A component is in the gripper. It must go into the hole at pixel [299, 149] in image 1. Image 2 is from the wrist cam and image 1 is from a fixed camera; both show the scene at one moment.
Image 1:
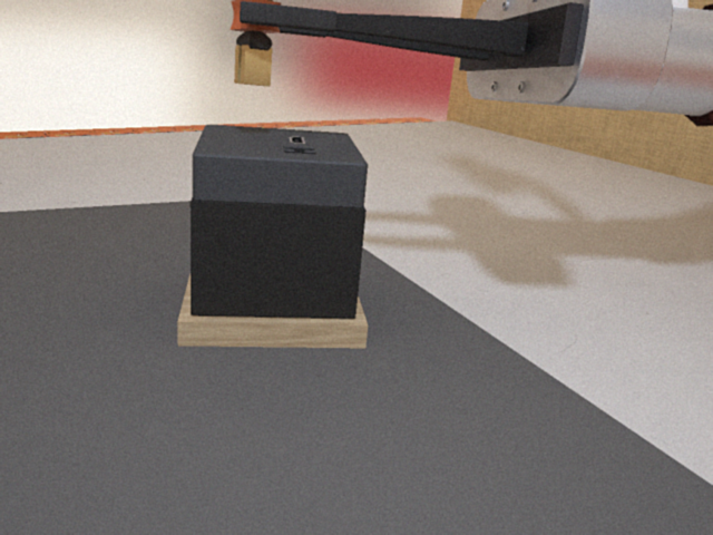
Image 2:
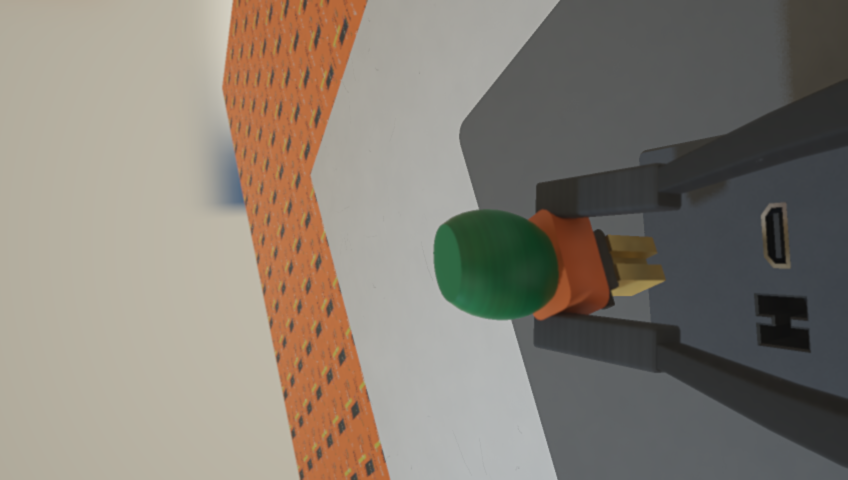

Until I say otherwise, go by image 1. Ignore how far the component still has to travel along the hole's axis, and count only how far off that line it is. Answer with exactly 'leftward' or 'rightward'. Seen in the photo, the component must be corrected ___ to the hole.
rightward
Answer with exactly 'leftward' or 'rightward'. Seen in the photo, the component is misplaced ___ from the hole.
leftward
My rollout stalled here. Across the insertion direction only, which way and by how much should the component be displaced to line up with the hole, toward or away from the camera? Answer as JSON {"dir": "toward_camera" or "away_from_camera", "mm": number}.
{"dir": "toward_camera", "mm": 15.1}
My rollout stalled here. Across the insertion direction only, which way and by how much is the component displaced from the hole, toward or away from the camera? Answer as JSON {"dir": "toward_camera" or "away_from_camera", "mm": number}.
{"dir": "away_from_camera", "mm": 15.1}
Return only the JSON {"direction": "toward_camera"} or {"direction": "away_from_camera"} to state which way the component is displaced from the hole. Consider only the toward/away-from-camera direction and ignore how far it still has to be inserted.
{"direction": "away_from_camera"}
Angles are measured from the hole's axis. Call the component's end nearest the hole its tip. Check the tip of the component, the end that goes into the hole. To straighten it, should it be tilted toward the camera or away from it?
Away from it
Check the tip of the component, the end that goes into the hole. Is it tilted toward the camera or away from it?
Toward the camera
